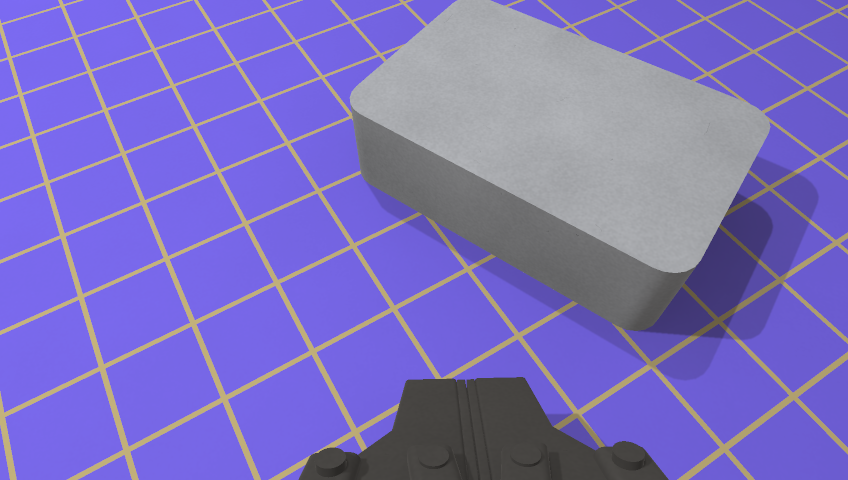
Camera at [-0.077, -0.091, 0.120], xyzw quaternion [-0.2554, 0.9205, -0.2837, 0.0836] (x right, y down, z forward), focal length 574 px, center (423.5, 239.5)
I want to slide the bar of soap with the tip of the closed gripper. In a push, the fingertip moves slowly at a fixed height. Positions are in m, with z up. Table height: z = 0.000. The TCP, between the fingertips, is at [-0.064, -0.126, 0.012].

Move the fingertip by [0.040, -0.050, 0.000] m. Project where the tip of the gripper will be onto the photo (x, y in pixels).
[422, 155]

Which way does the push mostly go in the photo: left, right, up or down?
up

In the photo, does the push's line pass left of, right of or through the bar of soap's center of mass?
Left of it

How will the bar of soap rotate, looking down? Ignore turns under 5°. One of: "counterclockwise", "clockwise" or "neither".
clockwise
